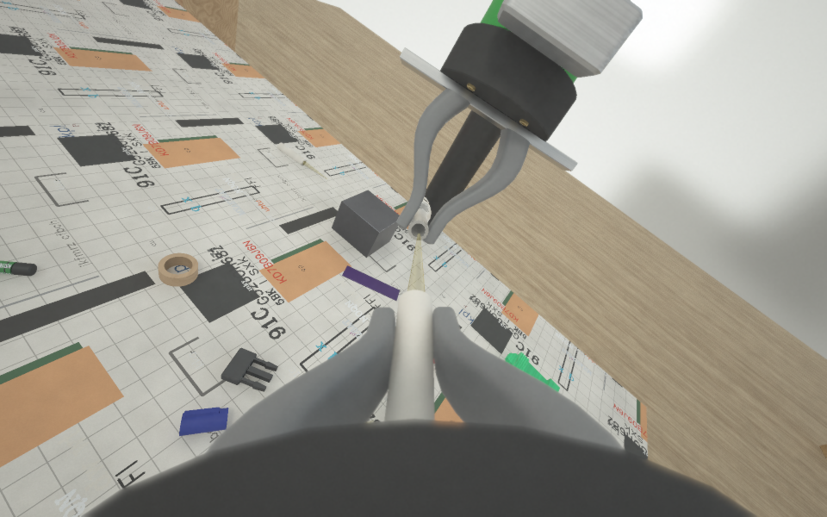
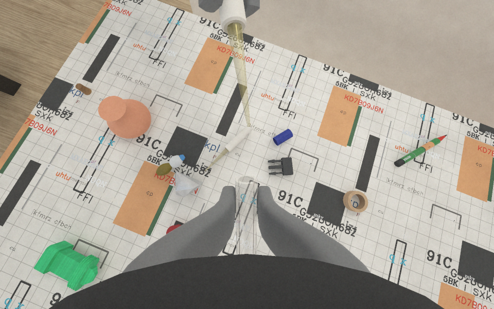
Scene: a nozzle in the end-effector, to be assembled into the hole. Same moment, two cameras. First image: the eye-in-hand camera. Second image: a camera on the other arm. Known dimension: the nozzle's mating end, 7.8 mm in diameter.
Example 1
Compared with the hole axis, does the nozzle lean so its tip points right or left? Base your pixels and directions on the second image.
Right

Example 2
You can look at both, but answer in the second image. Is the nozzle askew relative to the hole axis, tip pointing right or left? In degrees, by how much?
Right, 8°

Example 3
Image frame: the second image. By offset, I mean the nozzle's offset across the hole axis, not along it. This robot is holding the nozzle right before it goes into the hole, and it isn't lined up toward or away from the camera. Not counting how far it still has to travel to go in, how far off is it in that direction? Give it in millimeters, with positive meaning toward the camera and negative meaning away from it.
+3.0 mm

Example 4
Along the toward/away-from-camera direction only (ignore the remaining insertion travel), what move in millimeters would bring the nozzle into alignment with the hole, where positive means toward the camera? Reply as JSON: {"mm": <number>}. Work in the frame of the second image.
{"mm": -3.0}

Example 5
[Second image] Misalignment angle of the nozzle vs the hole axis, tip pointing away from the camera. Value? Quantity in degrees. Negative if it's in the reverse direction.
-16

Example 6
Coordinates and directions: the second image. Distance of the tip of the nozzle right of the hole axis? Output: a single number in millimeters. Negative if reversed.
1.3

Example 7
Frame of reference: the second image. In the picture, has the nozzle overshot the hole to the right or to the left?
It has overshot to the right.
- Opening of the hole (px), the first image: (418, 230)
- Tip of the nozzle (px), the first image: (419, 234)
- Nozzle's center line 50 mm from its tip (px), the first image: (415, 299)
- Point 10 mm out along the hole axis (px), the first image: (418, 233)
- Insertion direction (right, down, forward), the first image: [0.02, -0.24, 0.97]
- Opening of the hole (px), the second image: (246, 179)
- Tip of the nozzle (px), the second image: (248, 126)
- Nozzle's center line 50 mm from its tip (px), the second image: (234, 30)
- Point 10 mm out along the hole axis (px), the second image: (246, 161)
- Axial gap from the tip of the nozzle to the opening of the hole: 29.6 mm
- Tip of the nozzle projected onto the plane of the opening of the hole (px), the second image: (248, 181)
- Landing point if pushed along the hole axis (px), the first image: (419, 225)
